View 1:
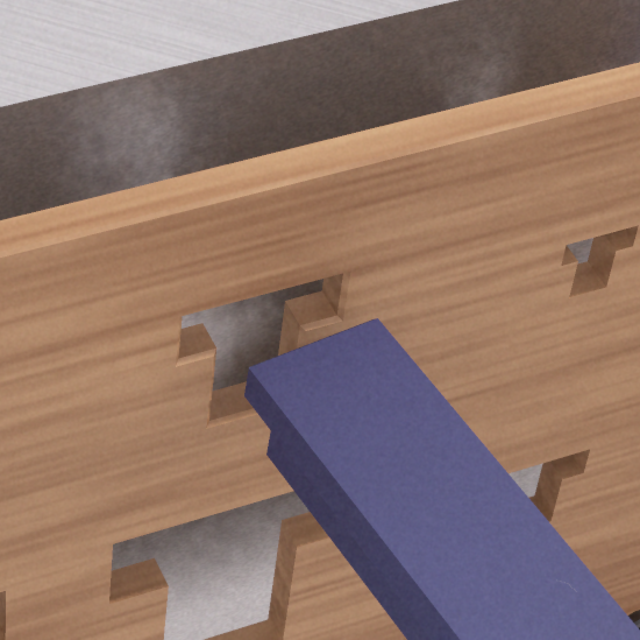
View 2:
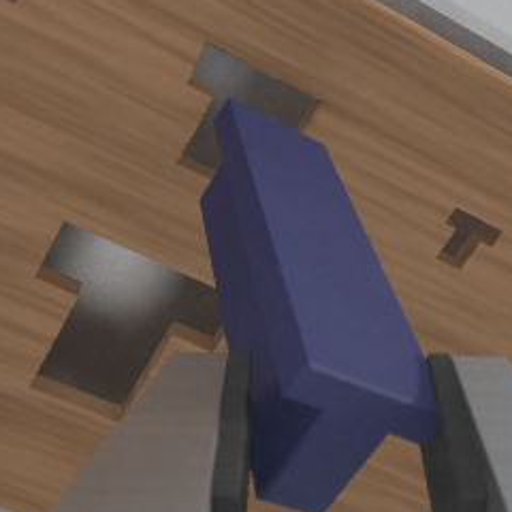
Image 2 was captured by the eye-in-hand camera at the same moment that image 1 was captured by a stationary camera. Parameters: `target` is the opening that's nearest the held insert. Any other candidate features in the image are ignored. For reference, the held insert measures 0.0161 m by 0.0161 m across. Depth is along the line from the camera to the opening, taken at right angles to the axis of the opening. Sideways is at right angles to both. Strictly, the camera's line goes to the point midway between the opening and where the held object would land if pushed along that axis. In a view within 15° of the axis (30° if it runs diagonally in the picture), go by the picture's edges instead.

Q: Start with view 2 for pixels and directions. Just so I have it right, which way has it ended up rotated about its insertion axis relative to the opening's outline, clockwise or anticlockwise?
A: Clockwise
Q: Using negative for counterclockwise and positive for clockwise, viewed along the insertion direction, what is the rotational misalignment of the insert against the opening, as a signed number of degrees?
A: +2°
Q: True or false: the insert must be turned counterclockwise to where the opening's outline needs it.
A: True
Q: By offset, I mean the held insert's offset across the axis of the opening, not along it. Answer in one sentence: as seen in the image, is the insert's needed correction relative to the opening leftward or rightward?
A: Its needed correction is leftward.
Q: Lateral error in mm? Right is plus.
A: 2 mm
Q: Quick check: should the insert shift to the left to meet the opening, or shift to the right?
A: It should shift to the left.
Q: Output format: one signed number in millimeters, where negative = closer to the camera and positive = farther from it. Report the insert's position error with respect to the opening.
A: 4
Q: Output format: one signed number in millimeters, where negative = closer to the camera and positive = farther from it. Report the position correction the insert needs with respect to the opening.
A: -4
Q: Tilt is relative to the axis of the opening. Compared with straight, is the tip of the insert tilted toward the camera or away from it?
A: The tip is tilted 5° toward the camera.
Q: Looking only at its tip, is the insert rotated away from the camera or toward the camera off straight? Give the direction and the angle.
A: Toward the camera, 5°
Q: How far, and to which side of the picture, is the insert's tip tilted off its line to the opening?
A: 6° to the left
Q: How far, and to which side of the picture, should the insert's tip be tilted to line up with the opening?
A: 6° to the right
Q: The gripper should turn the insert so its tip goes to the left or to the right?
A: So the tip goes to the right.
